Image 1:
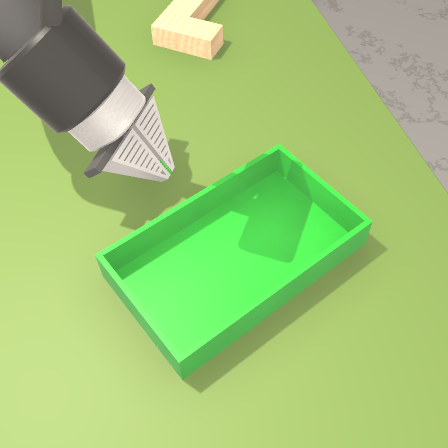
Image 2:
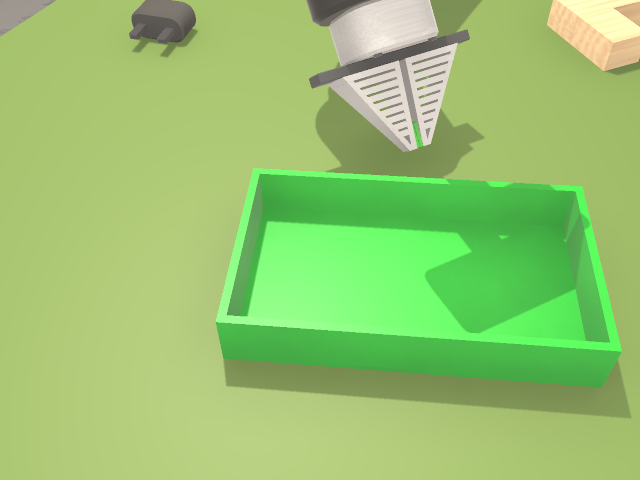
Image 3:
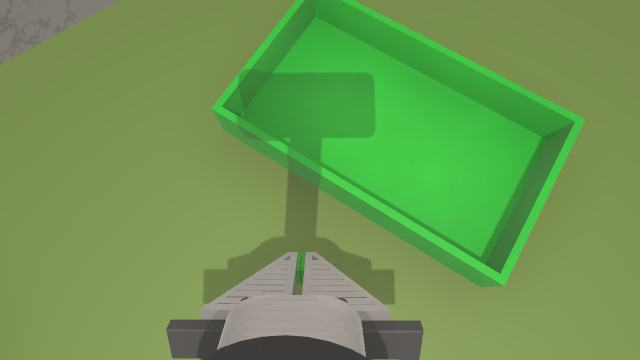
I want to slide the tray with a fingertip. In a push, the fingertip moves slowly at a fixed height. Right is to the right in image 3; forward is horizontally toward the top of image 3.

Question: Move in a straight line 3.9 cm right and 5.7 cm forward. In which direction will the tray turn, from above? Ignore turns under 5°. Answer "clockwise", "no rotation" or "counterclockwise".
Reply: no rotation
